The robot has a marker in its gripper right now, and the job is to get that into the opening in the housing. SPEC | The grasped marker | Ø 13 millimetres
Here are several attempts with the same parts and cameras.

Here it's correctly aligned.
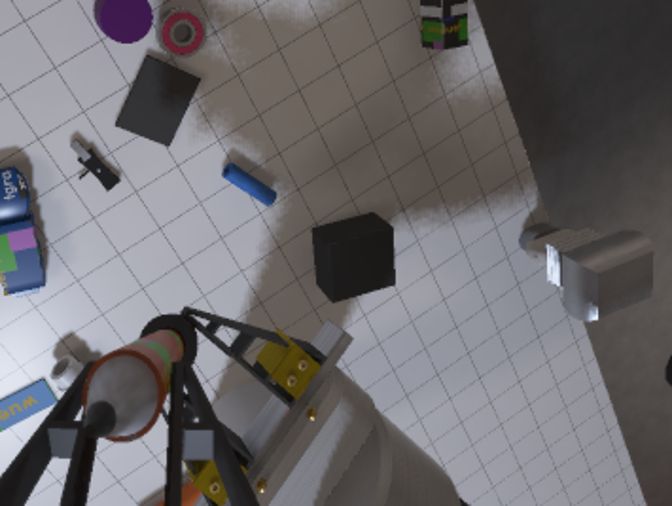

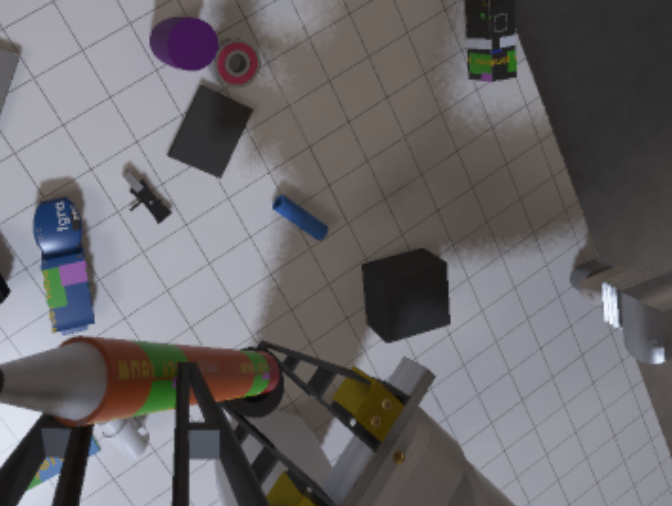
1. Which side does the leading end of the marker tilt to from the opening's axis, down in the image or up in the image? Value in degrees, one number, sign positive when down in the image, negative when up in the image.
+0.1
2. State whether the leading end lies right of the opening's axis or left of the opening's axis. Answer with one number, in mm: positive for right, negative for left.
+3

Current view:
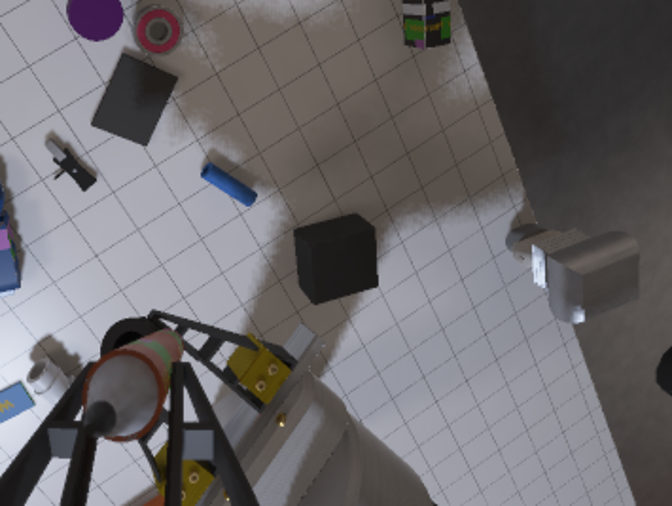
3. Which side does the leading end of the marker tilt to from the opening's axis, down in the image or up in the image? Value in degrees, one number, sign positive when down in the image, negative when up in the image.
0.0
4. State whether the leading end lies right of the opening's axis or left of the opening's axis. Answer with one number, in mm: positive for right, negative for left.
+14

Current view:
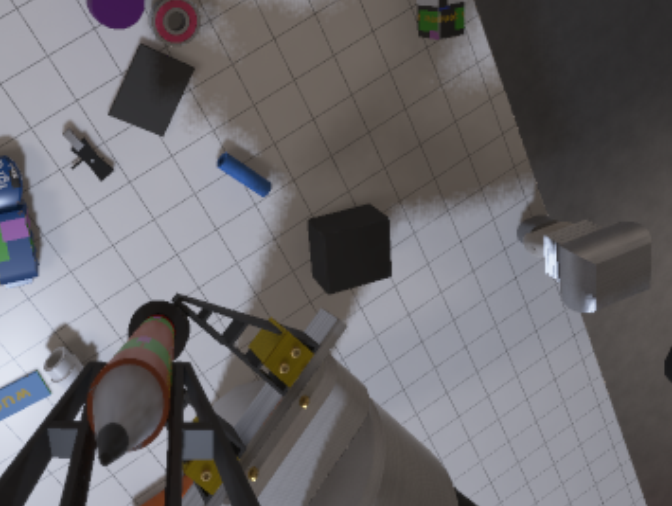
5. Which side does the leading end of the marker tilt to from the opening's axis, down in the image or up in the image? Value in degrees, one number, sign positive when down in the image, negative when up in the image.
-3.0
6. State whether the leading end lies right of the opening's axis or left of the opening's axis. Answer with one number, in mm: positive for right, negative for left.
0
